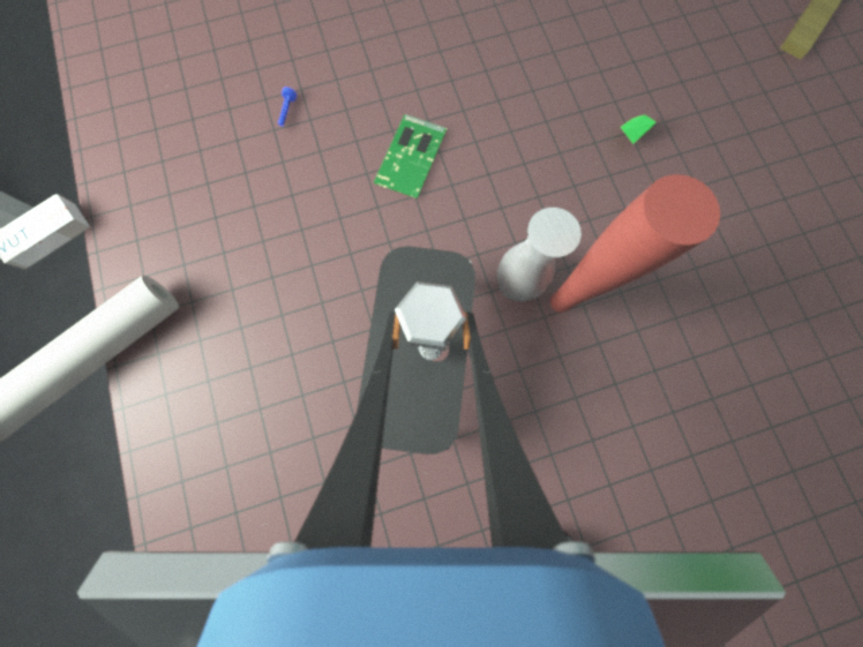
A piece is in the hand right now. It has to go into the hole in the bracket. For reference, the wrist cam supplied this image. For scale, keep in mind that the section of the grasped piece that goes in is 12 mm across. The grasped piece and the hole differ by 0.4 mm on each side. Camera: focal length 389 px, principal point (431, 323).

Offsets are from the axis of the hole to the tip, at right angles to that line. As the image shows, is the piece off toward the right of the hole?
No
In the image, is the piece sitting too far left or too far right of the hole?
Left
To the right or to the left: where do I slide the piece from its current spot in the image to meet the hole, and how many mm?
To the right, 2.8 mm
